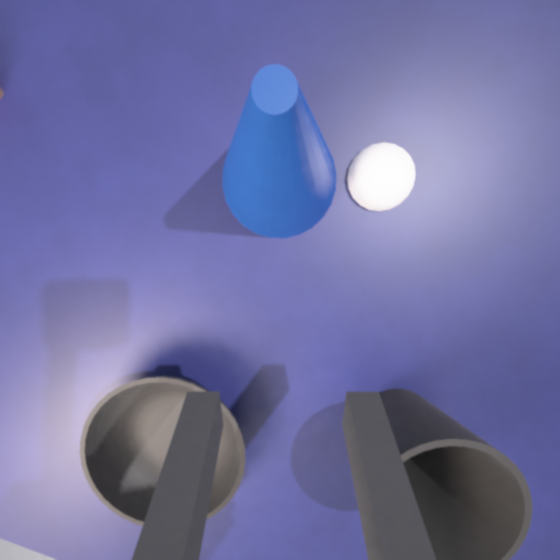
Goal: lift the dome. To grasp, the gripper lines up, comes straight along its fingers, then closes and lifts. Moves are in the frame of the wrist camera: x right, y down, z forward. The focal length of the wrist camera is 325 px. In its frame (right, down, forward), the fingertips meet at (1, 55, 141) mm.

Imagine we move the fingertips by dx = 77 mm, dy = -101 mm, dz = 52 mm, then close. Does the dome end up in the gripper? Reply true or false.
false

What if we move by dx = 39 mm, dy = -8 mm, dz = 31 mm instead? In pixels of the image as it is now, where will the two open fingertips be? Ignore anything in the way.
(305, 368) and (405, 368)

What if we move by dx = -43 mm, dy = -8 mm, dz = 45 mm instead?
(160, 363) and (253, 362)
